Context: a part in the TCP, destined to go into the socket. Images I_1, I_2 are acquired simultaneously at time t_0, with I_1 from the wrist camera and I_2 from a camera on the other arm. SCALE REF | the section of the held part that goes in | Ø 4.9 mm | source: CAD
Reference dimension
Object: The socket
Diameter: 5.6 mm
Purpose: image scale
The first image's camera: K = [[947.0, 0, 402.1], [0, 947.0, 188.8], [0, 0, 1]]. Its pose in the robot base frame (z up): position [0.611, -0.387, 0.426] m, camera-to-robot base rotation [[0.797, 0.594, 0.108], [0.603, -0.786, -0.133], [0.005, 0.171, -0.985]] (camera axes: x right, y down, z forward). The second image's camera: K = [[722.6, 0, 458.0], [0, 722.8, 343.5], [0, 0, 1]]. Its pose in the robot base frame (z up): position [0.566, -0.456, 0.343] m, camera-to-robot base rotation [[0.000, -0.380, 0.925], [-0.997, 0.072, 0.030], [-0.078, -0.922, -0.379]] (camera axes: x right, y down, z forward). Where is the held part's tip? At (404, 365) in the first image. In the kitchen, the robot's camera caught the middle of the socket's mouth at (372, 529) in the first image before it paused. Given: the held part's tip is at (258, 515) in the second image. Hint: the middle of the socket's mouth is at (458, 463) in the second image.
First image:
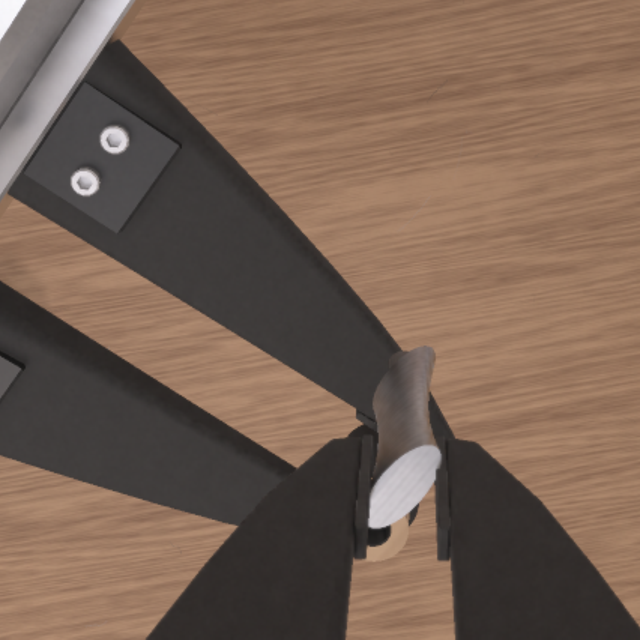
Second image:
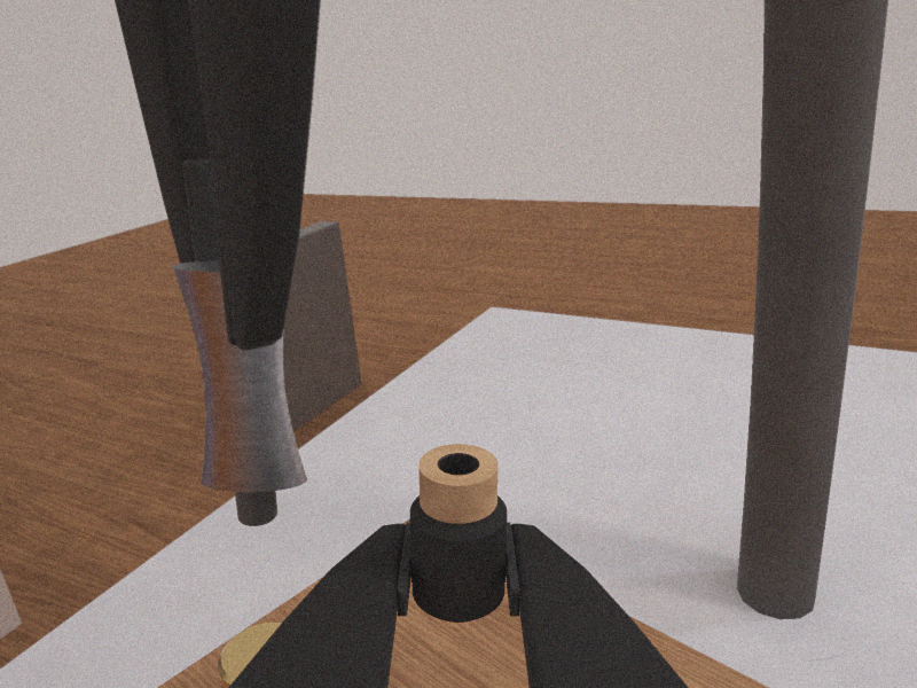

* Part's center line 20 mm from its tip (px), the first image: (403, 433)
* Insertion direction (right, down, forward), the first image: [0.04, -0.24, 0.97]
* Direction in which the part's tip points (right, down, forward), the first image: [0.01, -0.26, 0.97]
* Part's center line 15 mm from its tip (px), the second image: (246, 407)
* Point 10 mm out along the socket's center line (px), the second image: (458, 401)
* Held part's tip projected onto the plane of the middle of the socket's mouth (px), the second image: (258, 517)
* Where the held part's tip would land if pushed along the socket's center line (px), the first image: (404, 364)
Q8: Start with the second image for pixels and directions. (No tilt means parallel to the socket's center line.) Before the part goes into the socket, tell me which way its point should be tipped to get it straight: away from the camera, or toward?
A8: Away
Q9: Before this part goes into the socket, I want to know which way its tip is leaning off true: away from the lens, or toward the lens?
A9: Toward the lens
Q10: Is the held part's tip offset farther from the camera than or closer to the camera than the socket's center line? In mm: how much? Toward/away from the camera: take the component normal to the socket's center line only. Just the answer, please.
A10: 9 mm closer
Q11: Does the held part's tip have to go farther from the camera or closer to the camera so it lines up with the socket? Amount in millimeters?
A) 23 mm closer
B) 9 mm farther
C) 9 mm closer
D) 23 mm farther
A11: B
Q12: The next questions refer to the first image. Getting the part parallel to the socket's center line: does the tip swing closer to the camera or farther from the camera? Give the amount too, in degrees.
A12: 1 degree farther
